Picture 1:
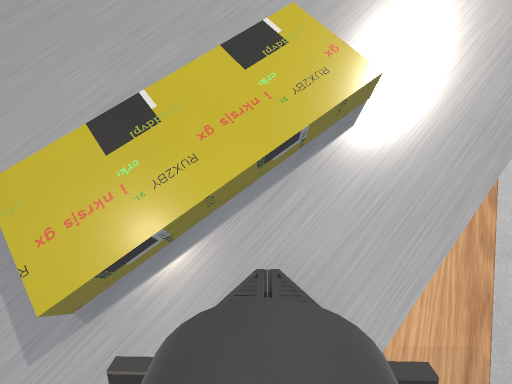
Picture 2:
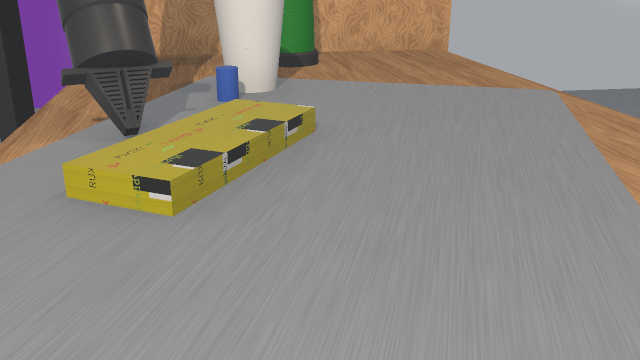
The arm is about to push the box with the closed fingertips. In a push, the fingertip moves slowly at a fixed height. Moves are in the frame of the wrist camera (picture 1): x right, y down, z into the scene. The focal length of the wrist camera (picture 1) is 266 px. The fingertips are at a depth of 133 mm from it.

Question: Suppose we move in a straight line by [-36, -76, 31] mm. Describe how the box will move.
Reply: It slides along with almost no turn.

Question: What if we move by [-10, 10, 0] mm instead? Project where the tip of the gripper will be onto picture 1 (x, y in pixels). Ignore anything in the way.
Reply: [246, 304]

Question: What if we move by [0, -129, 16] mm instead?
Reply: [266, 43]
